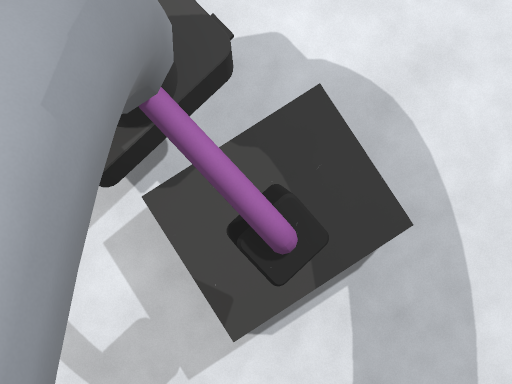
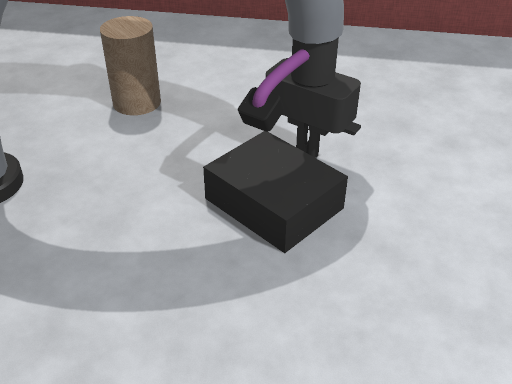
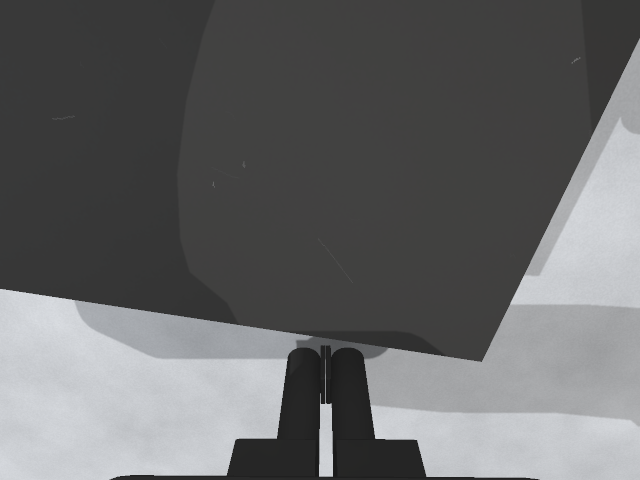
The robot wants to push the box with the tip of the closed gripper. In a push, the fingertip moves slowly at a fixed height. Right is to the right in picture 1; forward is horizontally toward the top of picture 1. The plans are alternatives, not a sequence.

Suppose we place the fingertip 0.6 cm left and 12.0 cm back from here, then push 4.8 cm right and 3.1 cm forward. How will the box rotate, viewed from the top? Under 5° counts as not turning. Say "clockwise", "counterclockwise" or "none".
none

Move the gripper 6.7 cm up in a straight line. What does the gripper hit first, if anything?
Nothing

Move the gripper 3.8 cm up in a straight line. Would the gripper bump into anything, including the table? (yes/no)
no

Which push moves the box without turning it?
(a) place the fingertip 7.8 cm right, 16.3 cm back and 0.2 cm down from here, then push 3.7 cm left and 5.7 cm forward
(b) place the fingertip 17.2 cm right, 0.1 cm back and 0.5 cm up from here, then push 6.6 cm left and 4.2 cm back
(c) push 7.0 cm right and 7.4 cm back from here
(b)

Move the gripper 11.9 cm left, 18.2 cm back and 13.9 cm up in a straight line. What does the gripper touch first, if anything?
Nothing
